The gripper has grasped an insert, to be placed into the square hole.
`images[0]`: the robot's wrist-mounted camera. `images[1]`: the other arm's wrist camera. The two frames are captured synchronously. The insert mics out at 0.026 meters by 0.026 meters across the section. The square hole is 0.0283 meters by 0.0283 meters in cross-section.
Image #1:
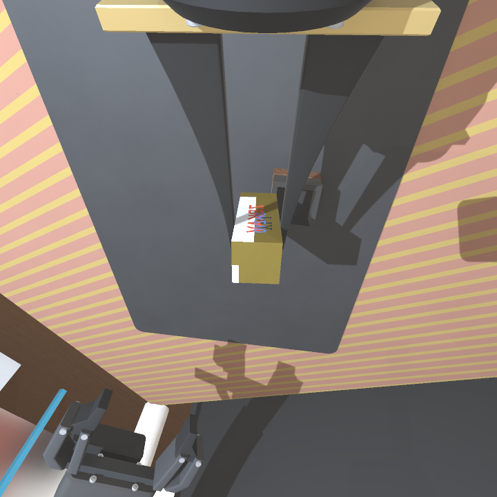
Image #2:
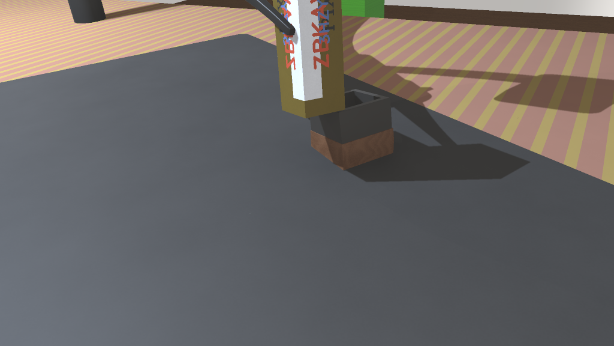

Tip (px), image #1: (258, 209)
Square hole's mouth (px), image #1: (293, 207)
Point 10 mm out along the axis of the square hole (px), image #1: (294, 212)
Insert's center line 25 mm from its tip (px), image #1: (257, 223)
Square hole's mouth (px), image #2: (347, 99)
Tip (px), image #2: (313, 109)
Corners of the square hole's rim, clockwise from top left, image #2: (315, 101), (354, 90), (381, 97), (340, 109)
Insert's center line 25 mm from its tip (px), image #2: (310, 65)
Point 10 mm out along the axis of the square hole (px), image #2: (346, 83)
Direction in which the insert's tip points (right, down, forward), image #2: [0.07, 0.93, 0.36]
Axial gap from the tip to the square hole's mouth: 1 mm
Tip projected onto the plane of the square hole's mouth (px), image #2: (313, 111)
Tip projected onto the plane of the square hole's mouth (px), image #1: (258, 208)
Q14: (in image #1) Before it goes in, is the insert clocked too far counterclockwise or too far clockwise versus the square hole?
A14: counterclockwise
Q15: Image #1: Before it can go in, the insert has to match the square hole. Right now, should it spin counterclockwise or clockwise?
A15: clockwise
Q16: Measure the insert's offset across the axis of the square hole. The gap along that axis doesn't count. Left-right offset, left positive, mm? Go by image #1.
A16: 27 mm
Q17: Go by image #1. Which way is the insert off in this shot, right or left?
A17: It's off to the left.
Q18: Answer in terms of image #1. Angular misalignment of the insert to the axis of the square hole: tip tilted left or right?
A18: Left
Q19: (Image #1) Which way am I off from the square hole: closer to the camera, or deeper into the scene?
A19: Deeper into the scene.
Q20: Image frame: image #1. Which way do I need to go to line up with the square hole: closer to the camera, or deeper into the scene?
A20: Closer to the camera.
